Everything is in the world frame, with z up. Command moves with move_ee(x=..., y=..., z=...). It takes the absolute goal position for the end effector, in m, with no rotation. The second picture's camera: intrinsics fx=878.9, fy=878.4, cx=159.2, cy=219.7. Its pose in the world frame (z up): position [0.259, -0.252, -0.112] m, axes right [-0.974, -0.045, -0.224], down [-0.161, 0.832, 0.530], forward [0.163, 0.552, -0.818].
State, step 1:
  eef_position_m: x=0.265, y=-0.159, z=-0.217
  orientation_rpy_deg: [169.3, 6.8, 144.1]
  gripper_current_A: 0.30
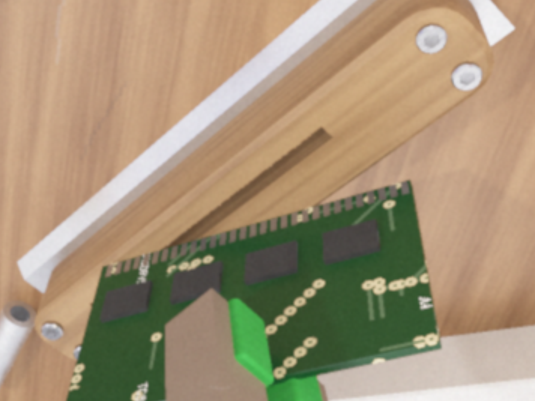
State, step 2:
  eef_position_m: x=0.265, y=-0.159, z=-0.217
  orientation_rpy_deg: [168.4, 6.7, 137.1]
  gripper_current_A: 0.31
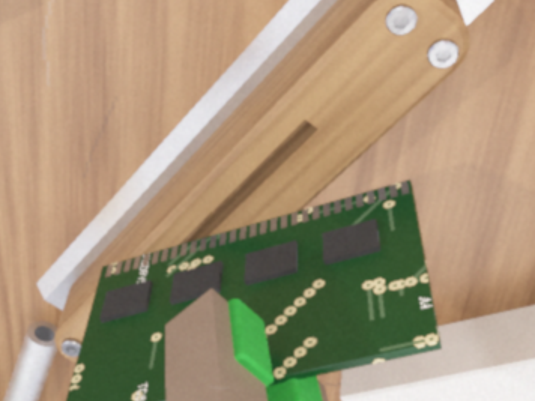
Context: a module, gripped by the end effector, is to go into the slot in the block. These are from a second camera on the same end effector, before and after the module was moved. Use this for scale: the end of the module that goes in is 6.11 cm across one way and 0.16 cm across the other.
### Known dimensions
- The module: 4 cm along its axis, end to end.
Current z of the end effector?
-0.217 m
